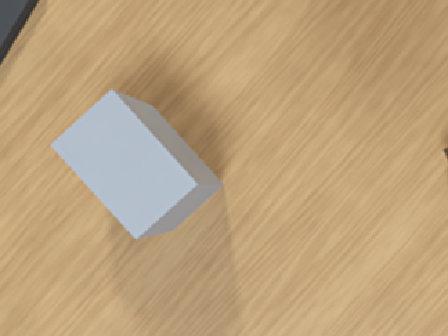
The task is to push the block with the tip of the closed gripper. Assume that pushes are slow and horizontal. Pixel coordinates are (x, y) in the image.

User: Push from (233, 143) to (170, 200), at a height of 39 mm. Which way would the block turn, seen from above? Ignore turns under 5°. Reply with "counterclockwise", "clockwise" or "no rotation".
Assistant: clockwise
